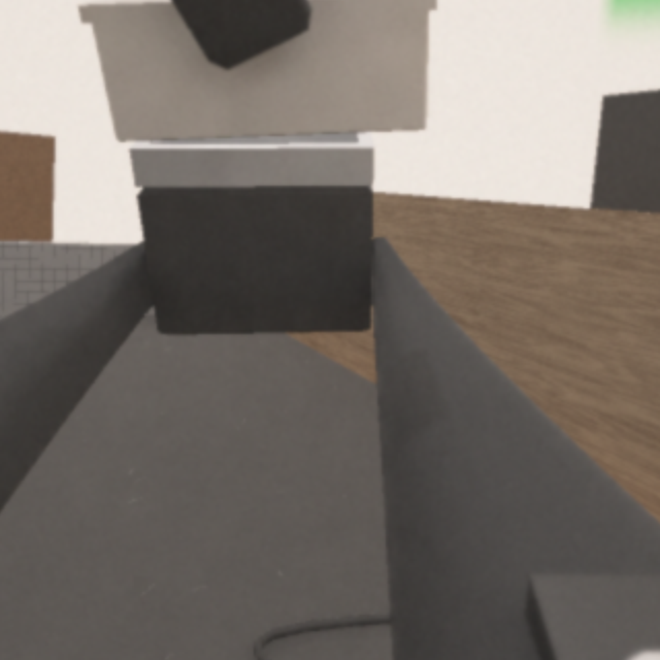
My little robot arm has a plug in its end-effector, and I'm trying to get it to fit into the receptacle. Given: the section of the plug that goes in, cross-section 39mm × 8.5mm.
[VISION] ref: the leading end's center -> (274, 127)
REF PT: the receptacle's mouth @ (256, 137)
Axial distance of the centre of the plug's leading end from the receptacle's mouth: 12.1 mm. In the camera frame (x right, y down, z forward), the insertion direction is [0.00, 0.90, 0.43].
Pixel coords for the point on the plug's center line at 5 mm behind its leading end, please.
(271, 88)
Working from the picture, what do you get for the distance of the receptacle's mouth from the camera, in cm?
12.5 cm
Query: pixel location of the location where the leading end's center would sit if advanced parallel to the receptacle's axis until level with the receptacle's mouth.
(279, 213)
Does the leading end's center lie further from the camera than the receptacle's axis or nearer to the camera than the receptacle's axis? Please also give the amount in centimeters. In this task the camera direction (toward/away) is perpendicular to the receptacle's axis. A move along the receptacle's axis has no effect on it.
nearer, 4.01 cm
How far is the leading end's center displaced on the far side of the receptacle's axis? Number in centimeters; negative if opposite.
-4.01
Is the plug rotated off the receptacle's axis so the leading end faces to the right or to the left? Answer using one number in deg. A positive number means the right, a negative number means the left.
2
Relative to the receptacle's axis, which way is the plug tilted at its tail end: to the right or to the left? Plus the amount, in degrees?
left, 2 deg
